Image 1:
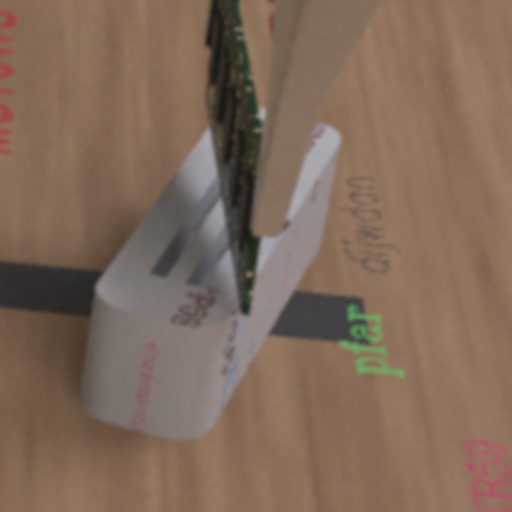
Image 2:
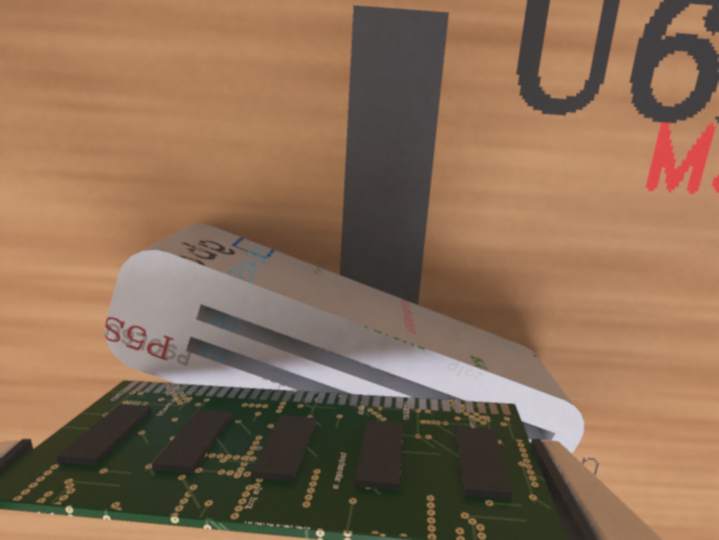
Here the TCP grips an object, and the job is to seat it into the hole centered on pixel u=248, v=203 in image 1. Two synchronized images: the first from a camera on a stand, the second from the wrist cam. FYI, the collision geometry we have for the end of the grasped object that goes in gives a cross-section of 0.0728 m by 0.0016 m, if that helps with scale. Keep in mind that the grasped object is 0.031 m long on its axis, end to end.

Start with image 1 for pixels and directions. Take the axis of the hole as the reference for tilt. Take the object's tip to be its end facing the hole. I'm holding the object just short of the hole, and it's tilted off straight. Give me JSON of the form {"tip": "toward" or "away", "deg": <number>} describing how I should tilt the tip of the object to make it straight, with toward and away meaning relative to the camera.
{"tip": "toward", "deg": 7}

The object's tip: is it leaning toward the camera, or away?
away

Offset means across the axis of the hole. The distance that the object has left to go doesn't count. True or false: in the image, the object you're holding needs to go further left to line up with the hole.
False

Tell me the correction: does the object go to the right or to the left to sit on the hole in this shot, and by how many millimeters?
To the right, 4.2 millimeters

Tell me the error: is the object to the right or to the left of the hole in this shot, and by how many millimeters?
To the left, 4.2 millimeters

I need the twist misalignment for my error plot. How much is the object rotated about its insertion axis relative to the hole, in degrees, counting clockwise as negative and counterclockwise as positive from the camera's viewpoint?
22°

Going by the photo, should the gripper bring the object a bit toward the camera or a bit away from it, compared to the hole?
A bit away from the camera, 11.9 mm.
